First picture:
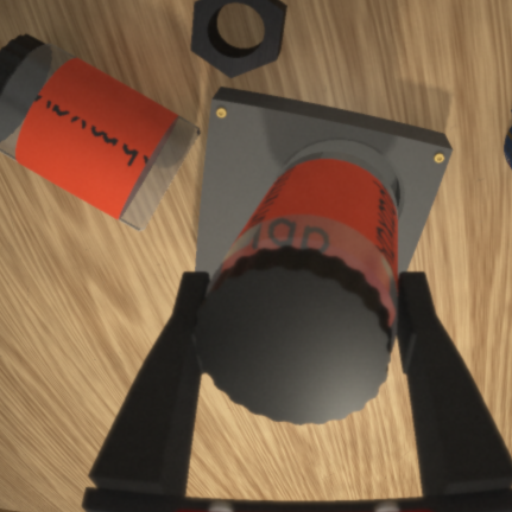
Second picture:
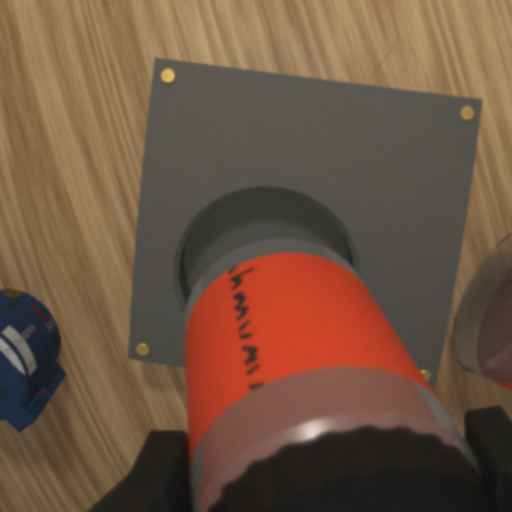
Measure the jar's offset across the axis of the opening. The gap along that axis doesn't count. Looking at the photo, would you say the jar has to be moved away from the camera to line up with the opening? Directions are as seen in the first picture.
Yes
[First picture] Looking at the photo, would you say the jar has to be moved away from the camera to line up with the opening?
Yes
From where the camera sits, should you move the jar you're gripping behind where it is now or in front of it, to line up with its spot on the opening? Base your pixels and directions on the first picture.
Behind
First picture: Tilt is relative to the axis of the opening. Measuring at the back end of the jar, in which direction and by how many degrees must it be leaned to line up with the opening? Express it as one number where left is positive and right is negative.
-6°
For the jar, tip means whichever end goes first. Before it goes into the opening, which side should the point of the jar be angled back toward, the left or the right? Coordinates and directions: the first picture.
It should be angled back toward the left.
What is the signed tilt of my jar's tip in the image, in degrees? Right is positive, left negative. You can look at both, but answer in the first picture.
6°
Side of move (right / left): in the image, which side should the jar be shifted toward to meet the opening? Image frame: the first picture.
Right
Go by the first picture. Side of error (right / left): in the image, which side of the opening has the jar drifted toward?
Left
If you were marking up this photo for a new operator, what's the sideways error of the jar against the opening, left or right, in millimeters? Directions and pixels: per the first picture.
Left, 2.8 mm
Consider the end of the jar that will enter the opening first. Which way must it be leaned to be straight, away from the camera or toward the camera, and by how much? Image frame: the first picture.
Toward the camera, 8°
